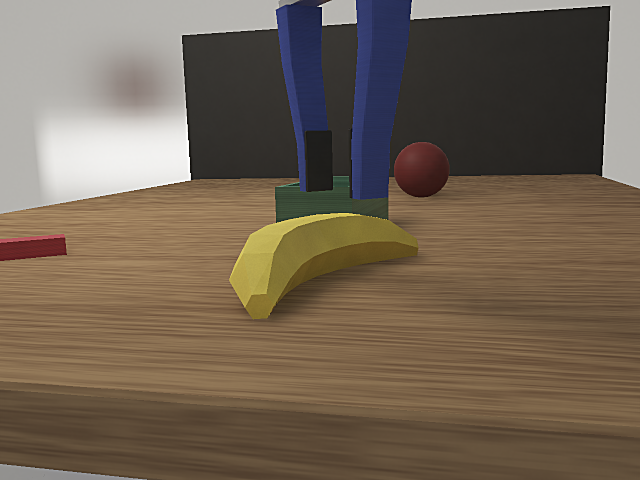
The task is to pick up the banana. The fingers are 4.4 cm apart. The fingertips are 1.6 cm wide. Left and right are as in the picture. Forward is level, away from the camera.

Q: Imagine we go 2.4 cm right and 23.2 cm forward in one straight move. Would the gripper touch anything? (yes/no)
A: no
